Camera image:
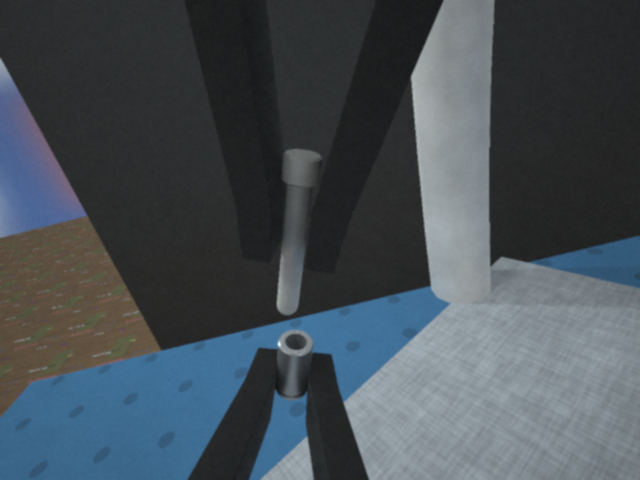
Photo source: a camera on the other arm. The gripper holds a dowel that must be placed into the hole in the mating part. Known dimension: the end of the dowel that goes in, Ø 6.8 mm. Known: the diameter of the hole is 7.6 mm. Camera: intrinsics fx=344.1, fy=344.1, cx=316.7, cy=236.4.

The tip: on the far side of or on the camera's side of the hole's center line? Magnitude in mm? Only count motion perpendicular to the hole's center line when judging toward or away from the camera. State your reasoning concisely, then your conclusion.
Tip at (286, 312), hole at (296, 341)
Gap along the axis ≈ 13.5 mm
Pushed straight in, it lands at (284, 342)
Its miss has a component of 2.1 px towards the camera
Scale that way ≈ 2.17 px/mm
Offset = 2.1 / 2.17 = 1.0 mm
=> camera's side, 1.0 mm
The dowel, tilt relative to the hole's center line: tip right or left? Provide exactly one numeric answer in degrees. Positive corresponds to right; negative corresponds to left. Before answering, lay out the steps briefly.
Tip at (286, 312)
50 mm back along its center line: (302, 160)
If it were straight, that would be at (298, 160)
The difference has a component of 3.5 px right
At about 3.93 px/mm, that's 3.5 / 3.93 = 0.9 mm
Its rear end leans asin(0.9 / 50) = 1° that way, so its tip points left
=> -1
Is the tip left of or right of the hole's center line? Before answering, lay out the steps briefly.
Tip at (286, 312), hole at (296, 341)
Gap along the axis ≈ 13.5 mm
Pushed straight in, it lands at (284, 342)
Its miss has a component of 11.6 px left
Scale that way ≈ 2.92 px/mm
Offset = 11.6 / 2.92 = 4.0 mm
=> left
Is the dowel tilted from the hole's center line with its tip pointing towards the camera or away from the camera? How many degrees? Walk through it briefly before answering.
If it were straight, the dowel would be seen about 49° from end-on
It's seen about 49° from end-on
Its rear end leans 49 - 49 = 0°
=> 0°
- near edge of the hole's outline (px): (295, 350)
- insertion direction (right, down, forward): [-0.10, 0.88, 0.47]
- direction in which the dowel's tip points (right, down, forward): [-0.12, 0.88, 0.47]
